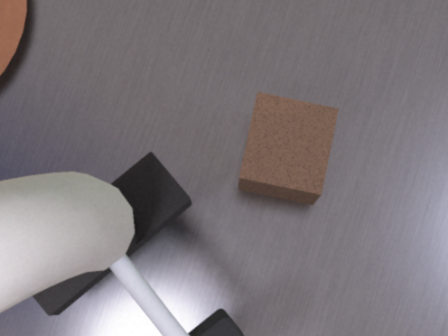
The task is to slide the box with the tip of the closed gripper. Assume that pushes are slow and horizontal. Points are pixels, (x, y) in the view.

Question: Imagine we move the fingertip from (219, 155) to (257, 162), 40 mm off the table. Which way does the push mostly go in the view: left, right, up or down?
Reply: right

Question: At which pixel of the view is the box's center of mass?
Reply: (286, 150)

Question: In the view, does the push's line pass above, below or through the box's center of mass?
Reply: Below it

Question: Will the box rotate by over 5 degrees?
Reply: Yes.
